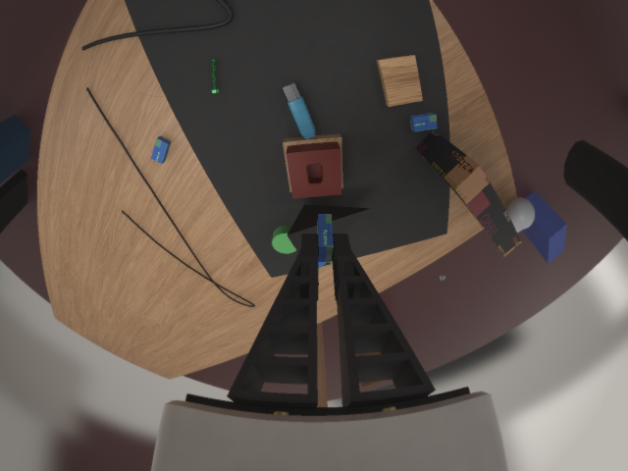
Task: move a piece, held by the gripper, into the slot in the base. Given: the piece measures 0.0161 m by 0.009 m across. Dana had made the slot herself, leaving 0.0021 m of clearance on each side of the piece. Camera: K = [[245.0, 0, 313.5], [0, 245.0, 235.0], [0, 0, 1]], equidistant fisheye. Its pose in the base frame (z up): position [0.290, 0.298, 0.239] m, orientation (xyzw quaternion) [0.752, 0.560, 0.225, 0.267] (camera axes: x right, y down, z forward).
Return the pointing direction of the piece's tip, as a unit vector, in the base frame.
[-0.13, 0.08, -0.99]
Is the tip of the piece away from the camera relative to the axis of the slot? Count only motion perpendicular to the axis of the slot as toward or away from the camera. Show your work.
Tip at [324, 222], slot at [314, 174]
Gap along the axis ≈ 77.2 mm
Pushed straight in, it lands at [318, 171]
Its miss has a component of 2.6 px toward the camera
Scale that way ≈ 0.95 px/mm
Offset = 2.6 / 0.95 = 2.7 mm
Answer: no
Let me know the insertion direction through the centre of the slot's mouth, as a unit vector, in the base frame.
[0.00, 0.00, -1.00]
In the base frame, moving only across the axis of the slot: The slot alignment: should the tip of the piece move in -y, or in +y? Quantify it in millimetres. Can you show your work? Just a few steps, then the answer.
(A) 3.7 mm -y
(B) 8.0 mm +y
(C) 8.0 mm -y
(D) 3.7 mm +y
Move right ≈ -3.3 mm, along [0.17, 0.99, 0.00]
Move away from the camera ≈ 2.7 mm, along [0.99, -0.17, 0.00]
y: -3.3 × 0.99 + 2.7 × -0.17 = -3.7 mm
Answer: A
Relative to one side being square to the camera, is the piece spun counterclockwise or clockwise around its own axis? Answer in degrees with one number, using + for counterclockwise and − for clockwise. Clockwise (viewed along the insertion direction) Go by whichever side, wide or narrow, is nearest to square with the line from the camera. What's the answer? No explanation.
-3
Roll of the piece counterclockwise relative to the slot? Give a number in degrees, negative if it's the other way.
-4
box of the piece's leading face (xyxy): [318, 213, 330, 229]
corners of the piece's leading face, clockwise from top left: [318, 213], [330, 214], [329, 229], [318, 229]
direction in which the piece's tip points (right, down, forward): [0.00, -0.76, 0.66]
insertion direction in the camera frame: [-0.04, -0.65, 0.76]
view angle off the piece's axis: 46°
